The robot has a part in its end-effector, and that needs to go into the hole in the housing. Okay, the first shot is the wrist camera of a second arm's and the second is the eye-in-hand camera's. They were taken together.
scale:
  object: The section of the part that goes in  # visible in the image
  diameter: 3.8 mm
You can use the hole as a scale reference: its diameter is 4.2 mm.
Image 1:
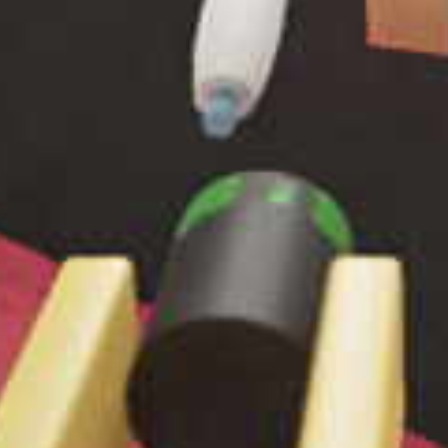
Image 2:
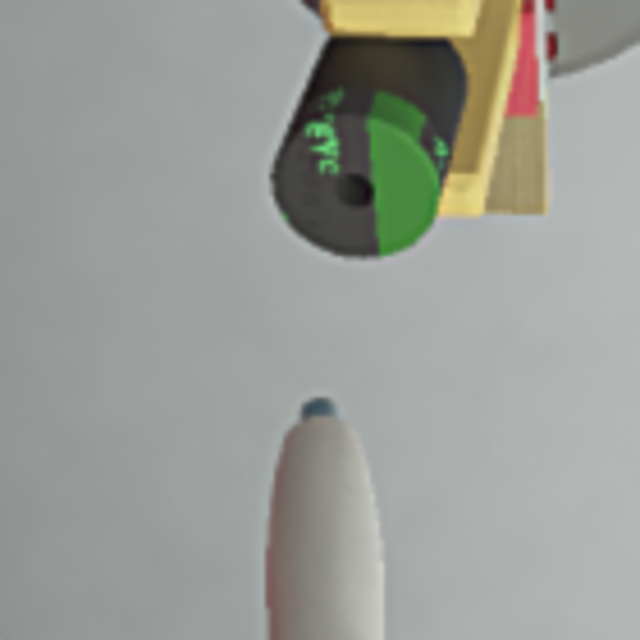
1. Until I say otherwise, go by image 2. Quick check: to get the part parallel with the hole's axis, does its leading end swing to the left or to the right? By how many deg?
11.7 deg right

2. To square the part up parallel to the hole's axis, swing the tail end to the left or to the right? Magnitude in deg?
11.7 deg left

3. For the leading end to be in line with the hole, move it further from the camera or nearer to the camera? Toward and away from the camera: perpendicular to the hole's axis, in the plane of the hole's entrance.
nearer

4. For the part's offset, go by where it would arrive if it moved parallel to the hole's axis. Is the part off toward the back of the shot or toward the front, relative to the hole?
Toward the back

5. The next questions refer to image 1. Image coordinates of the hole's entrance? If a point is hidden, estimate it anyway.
[265, 247]

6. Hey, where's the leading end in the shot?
[218, 125]

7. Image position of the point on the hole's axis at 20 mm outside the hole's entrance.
[290, 148]

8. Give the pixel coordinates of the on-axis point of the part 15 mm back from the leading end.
[236, 46]

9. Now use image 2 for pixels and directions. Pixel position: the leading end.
[319, 412]

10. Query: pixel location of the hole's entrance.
[355, 191]

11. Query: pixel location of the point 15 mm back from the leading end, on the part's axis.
[323, 521]

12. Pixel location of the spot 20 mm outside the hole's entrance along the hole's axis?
[317, 303]

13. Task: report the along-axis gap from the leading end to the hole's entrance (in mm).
25

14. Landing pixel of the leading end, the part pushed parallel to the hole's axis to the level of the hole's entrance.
[365, 263]

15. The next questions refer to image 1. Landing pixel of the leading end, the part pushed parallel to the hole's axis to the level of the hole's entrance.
[175, 244]
